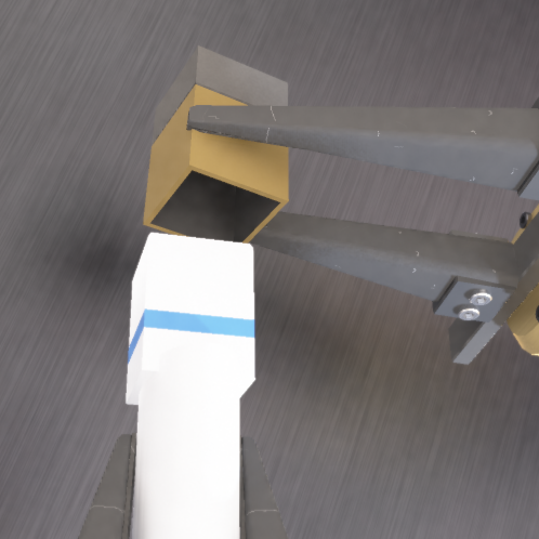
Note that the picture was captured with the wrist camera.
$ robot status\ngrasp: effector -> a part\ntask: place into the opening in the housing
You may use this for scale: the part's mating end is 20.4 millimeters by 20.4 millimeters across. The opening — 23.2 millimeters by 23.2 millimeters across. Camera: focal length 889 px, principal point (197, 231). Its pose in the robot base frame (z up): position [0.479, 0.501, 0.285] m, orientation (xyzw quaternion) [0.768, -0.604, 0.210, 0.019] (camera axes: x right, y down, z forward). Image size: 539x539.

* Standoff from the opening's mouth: 2.8 cm
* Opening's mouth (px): (213, 213)

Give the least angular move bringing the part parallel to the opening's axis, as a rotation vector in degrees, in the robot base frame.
[-2, 7, -5]

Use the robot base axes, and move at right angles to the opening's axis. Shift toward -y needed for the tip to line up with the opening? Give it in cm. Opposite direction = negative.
1.2

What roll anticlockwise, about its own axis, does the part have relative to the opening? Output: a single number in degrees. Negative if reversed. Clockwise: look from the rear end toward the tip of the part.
14

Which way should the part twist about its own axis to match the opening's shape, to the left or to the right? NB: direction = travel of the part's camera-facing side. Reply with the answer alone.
Right

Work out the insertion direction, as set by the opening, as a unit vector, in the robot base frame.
[0.94, 0.00, -0.34]
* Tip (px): (190, 260)
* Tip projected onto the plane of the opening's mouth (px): (198, 154)

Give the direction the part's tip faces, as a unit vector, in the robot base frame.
[0.97, 0.09, -0.23]
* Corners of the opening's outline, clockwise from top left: (192, 170), (280, 202), (233, 251), (149, 223)
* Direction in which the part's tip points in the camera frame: [0.02, -0.88, 0.47]

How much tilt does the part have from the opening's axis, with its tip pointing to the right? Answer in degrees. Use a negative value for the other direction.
-2

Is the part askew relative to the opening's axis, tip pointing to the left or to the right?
Left
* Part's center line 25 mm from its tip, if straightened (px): (182, 371)

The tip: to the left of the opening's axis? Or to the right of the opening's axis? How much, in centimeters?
0.4 cm left

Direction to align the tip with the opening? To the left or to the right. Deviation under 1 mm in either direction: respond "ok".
Right

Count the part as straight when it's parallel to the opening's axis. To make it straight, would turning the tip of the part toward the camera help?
No
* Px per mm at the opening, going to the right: 4.2

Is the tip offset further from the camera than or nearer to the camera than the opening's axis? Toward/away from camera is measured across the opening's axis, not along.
Nearer

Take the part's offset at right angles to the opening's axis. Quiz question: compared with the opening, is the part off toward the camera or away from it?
Toward it
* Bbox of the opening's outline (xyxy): [149, 170, 280, 251]

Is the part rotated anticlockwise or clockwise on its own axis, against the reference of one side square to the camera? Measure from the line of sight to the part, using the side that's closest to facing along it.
Clockwise

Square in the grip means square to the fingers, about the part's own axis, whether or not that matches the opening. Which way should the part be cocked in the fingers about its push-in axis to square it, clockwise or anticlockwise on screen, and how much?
anticlockwise, 11°

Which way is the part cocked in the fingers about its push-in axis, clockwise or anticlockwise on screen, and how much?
clockwise, 11°
